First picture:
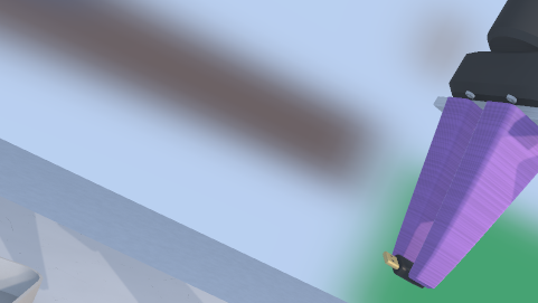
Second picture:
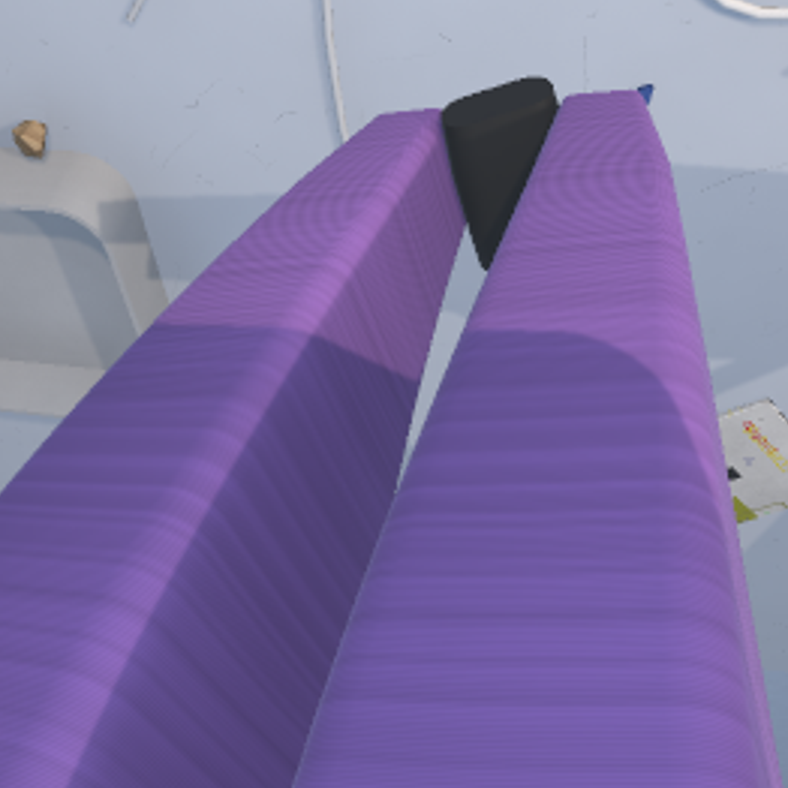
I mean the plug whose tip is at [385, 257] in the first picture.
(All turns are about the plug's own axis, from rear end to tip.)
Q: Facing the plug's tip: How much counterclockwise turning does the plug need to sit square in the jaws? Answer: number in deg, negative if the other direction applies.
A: 25.7
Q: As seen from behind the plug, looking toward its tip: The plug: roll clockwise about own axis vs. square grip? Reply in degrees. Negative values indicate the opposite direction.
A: -25.7
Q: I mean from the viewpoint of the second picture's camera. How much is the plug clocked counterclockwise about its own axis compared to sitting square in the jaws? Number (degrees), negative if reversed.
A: 25.7
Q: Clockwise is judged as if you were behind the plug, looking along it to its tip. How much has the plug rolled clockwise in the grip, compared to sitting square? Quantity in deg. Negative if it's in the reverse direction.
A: -25.7
